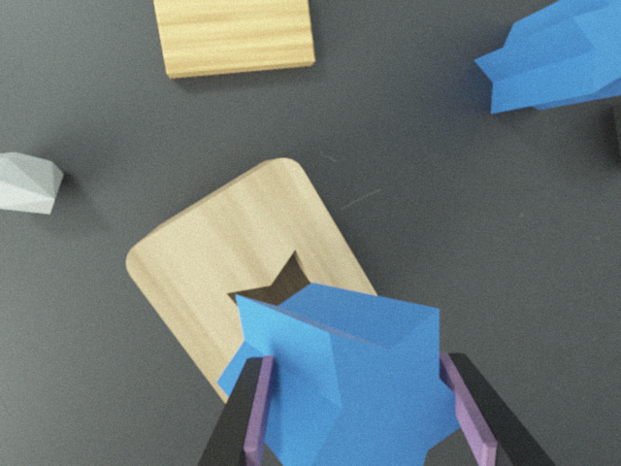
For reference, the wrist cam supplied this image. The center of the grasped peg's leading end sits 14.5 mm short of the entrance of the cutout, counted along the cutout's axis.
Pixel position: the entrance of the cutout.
[290, 315]
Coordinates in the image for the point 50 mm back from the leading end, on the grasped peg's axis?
[382, 404]
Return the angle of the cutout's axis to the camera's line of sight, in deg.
21 degrees
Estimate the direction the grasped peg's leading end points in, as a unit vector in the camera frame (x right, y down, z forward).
[-0.45, 0.02, 0.89]
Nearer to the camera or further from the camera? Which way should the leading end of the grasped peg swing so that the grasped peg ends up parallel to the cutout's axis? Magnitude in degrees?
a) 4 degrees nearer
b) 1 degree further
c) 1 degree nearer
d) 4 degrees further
a
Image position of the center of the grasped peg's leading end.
[280, 344]
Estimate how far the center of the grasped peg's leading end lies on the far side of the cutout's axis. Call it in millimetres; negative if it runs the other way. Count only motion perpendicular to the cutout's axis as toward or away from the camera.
+1.8
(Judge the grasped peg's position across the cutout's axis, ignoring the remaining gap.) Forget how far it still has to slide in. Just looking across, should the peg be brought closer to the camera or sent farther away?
closer
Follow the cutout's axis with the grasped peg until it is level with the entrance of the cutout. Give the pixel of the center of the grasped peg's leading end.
[275, 326]
